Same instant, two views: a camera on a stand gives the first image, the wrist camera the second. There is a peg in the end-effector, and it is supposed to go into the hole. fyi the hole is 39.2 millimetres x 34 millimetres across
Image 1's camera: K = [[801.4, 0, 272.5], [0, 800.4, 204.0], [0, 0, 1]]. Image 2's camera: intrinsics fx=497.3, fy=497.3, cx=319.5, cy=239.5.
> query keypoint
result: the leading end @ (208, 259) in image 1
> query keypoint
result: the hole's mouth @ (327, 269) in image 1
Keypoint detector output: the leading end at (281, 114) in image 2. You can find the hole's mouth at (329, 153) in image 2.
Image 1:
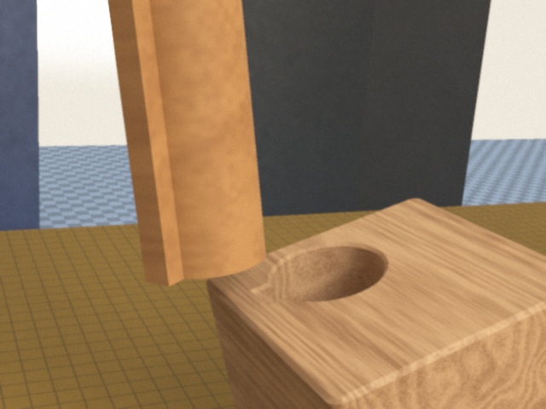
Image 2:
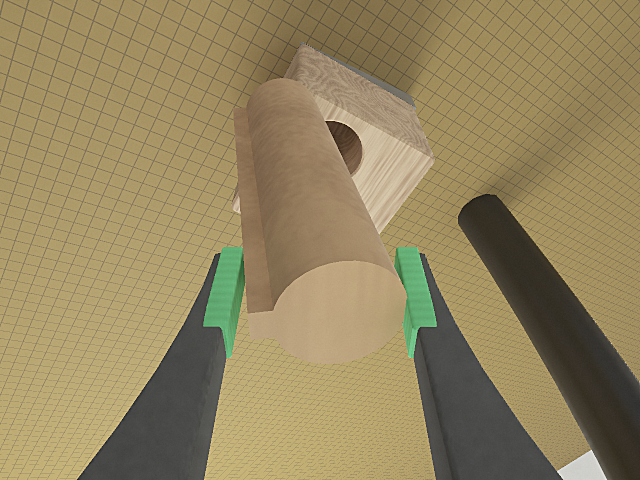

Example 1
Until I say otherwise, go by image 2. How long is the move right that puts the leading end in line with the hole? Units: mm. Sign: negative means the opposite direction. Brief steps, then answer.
Leading end at (281, 114), hole at (329, 153)
Gap along the axis ≈ 11.5 mm
Pushed straight in, it lands at (283, 105)
Its miss has a component of 47.9 px left
Scale that way ≈ 2.05 px/mm
Offset = 47.9 / 2.05 = 23.4 mm
So: +23.4
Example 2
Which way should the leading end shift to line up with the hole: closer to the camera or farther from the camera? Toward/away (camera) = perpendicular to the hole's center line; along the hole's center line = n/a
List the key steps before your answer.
Image 2: leading end at (281, 114), hole at (329, 153)
Image 1: leading end at (208, 259), hole at (327, 269)
Let g be the gap along the axis, d the offset away from image 2's camera, and s the offset to the right in image 2
s ≈ -23.4 mm
In image 2 it looks -18.4 mm out along the axis: 0.43 g + 0.9 d + 0.1 s = -18.4
In image 1 it looks 8.4 mm out along the axis: 0.88 g - 0.29 d + 0.37 s = 8.4
Solving: g = 11.7 mm, d = -23.4 mm
So: Farther
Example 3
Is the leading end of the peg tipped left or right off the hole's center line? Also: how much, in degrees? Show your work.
Leading end at (281, 114)
50 mm back along its center line: (295, 162)
If it were straight, that would be at (273, 164)
The difference has a component of 21.9 px right
At about 2.68 px/mm, that's 21.9 / 2.68 = 8.2 mm
Its rear end leans asin(8.2 / 50) = 9° that way, so its leading end points left
So: 9° left
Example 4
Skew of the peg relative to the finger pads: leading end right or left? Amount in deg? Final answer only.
10° left
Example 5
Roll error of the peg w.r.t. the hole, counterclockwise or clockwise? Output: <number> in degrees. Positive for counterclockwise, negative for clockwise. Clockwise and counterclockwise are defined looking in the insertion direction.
+29
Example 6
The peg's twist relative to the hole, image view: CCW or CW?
CCW
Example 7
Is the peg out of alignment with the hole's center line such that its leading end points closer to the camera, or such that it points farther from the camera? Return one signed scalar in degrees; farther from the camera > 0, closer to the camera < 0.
+1
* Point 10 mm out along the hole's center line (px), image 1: (322, 239)
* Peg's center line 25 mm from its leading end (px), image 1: (199, 174)
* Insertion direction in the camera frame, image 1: [0.17, 0.91, 0.39]
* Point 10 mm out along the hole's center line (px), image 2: (329, 162)
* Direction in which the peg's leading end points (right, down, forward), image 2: [-0.17, -0.56, 0.81]
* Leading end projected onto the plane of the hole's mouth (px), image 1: (216, 293)
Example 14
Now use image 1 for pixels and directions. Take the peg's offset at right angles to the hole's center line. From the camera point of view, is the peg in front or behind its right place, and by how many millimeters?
In front, 1.0 mm
